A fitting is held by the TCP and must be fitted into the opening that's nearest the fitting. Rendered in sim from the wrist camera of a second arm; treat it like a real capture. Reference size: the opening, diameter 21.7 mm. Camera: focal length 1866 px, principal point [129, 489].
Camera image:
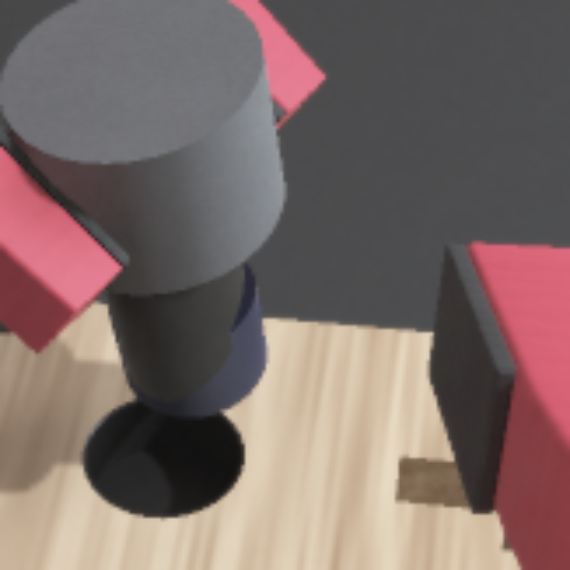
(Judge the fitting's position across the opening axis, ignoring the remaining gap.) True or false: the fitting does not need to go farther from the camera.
True
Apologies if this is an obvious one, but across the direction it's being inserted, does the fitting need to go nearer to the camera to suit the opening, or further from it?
nearer
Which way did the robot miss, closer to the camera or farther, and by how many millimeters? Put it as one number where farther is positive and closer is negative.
+5.6 mm
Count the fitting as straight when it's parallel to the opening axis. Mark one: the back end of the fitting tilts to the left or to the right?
left
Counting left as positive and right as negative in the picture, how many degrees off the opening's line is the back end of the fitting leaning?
7.3°
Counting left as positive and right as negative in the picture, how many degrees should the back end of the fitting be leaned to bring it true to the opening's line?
-7.3°
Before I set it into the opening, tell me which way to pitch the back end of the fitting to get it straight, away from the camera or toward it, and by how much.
Away from the camera by 2.1°
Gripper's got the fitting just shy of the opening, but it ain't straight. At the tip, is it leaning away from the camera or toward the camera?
Away
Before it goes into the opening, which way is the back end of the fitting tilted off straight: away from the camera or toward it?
The back end is tilted 2.1° toward the camera.
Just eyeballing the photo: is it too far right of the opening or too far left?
It's too far right.
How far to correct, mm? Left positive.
5.1 mm
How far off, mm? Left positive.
-5.1 mm
